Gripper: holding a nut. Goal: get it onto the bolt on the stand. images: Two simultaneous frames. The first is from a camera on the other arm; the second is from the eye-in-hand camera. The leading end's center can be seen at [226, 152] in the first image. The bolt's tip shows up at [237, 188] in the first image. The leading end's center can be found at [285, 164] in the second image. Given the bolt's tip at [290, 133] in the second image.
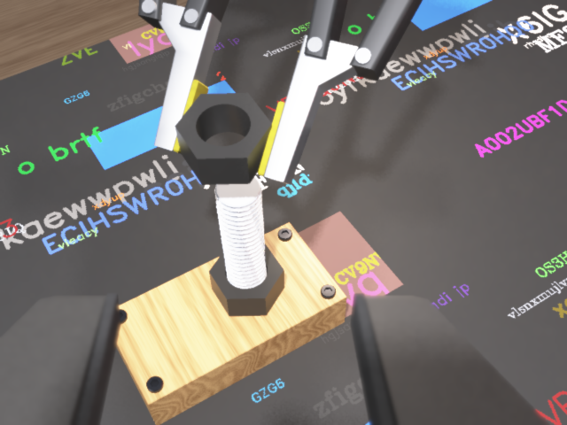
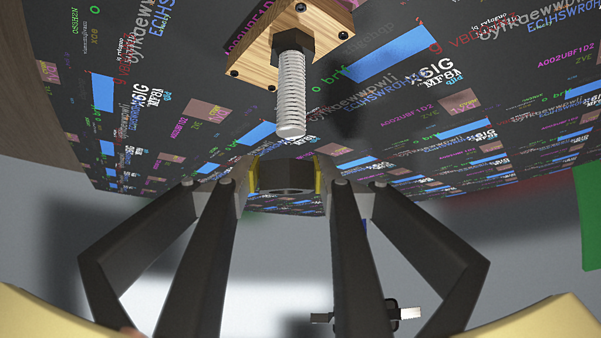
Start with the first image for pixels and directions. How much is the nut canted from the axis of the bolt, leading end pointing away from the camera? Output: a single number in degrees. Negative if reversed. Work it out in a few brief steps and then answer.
Leading end at [226, 152]
10 mm back along its center line: [224, 132]
If it were straight, that would be at [224, 130]
The difference has a component of 2.0 px closer to the camera
At about 2.31 px/mm, that's 2.0 / 2.31 = 0.9 mm
Its back end leans asin(0.9 / 10) = 5° that way, so its leading end points farther from the camera
Answer: 5
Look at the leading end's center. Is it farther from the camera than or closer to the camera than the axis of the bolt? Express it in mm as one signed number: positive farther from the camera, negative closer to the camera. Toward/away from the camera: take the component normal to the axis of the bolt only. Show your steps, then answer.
The first image: leading end at [226, 152], bolt at [237, 188]
The second image: leading end at [285, 164], bolt at [290, 133]
Let g be the gap along the axis, d the offset away from the first image's camera, and s the offset to the right in the first image
s ≈ -2.3 mm
In the first image it looks 11.8 mm out along the axis: 0.65 g + 0.76 d + 0.01 s = 11.8
In the second image it looks 15.3 mm out along the axis: 0.91 g - 0.36 d - 0.2 s = 15.3
Solving: g = 16.8 mm, d = 1.2 mm
Answer: 1.2
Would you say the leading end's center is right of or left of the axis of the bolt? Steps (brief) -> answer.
Leading end at [226, 152], bolt at [237, 188]
Gap along the axis ≈ 16.8 mm
Pushed straight on, it lands at [230, 186]
Its miss has a component of 6.8 px left
Scale that way ≈ 2.97 px/mm
Offset = 6.8 / 2.97 = 2.3 mm
Answer: left
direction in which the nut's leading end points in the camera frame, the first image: [0.01, 0.55, 0.84]
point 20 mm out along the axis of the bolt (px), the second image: [290, 171]
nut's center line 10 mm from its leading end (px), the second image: [285, 184]
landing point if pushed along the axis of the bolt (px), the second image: [285, 133]
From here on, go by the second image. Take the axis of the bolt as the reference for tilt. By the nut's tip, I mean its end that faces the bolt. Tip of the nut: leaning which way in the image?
Left
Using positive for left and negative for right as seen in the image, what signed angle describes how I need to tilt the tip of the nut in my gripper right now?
-2°
